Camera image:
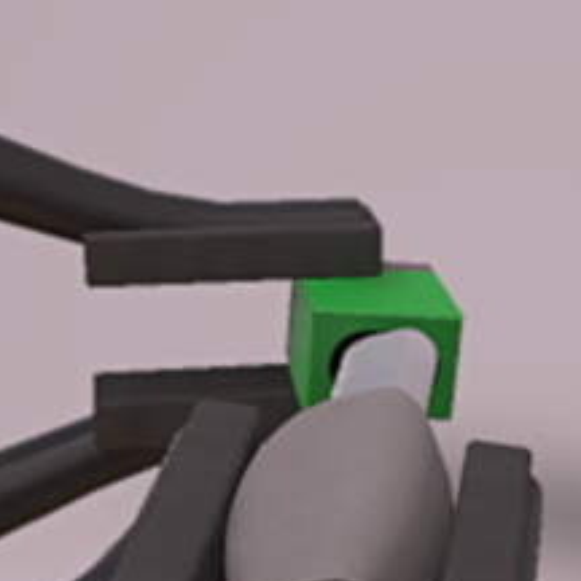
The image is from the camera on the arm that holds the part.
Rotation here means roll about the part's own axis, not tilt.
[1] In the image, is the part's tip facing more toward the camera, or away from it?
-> away

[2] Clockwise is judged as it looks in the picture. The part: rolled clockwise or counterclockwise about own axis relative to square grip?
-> counterclockwise

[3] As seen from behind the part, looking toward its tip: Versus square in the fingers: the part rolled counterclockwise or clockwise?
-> counterclockwise
